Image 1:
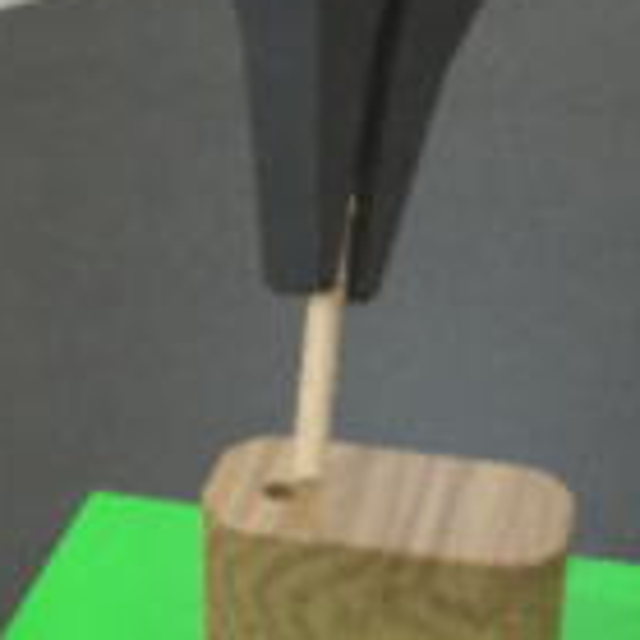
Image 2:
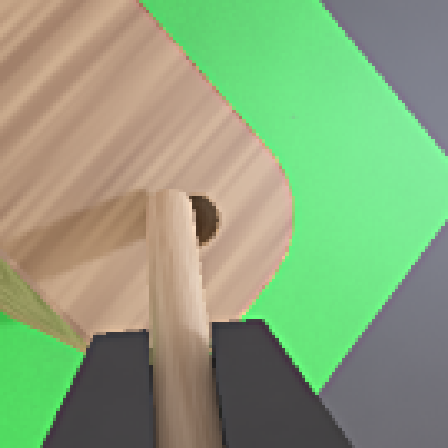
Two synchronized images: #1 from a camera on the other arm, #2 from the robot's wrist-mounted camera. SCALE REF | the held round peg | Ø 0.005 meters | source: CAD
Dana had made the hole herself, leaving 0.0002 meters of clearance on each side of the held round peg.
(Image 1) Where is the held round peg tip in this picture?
[307, 478]
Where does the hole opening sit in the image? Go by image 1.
[280, 490]
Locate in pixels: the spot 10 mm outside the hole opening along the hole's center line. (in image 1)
[281, 434]
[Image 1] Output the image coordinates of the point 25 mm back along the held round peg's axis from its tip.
[324, 317]
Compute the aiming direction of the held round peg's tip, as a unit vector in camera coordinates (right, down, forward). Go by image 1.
[-0.11, 0.99, -0.07]
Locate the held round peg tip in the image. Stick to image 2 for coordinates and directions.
[169, 210]
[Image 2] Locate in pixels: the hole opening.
[197, 220]
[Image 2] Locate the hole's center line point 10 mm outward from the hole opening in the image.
[241, 227]
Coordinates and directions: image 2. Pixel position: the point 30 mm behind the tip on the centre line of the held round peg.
[183, 380]
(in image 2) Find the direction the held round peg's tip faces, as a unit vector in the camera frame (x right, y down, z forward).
[-0.07, -0.32, 0.95]
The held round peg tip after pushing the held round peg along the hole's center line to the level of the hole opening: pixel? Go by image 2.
[162, 209]
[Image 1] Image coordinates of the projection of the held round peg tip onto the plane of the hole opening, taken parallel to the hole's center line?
[307, 487]
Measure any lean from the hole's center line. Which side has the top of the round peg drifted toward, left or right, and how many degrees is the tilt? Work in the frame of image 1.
Right, 5°
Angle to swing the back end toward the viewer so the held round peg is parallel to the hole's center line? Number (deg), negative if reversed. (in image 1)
31
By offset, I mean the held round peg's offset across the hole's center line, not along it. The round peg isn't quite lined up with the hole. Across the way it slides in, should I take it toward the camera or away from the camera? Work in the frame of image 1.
toward
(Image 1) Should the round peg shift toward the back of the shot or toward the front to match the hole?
Toward the front
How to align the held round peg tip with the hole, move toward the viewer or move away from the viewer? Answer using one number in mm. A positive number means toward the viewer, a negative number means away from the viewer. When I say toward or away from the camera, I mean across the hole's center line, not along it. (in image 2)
-4.3
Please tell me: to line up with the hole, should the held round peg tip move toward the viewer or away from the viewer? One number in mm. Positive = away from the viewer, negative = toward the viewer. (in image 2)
4.3
